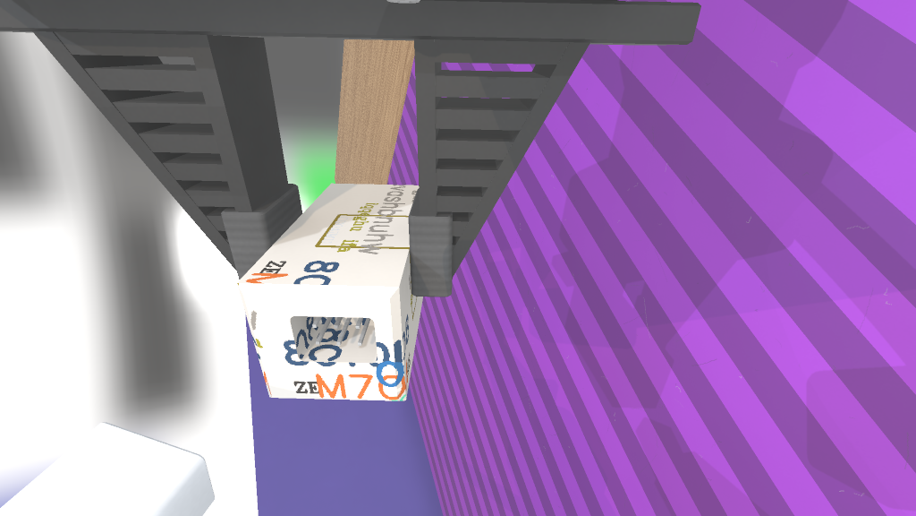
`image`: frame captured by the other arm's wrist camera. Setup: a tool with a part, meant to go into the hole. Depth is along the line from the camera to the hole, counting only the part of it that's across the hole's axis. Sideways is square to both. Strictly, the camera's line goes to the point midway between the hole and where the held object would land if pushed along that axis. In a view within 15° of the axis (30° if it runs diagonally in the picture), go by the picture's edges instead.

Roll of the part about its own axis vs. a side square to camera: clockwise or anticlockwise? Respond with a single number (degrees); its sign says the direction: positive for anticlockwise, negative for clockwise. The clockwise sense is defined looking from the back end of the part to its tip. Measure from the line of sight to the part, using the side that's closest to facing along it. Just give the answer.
+33
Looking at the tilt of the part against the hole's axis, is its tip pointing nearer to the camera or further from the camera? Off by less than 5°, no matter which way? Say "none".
nearer
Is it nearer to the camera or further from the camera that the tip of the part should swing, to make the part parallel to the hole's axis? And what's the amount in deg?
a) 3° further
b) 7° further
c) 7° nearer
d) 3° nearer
b
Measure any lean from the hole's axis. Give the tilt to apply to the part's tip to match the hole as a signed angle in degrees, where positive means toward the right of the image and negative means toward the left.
-9°
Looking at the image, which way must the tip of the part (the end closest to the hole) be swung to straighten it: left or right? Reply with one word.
left
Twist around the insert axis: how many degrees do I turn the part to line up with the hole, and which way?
9°, counterclockwise
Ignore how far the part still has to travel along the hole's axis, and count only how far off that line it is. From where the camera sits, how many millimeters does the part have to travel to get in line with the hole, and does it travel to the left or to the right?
14.0 mm, to the right
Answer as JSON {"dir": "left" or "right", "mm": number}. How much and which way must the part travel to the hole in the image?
{"dir": "right", "mm": 14.0}
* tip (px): (160, 460)
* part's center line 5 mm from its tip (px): (127, 496)
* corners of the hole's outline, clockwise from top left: (288, 316), (373, 318), (378, 363), (299, 361)
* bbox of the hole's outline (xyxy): [288, 316, 378, 363]
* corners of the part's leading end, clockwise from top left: (100, 418), (205, 455), (217, 500), (121, 465)
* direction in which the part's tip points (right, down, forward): [0.22, -0.48, 0.85]
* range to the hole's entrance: 8.3 cm
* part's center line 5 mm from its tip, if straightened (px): (134, 497)
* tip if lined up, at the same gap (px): (281, 463)
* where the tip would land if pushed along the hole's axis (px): (249, 339)
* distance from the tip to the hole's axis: 16.6 mm
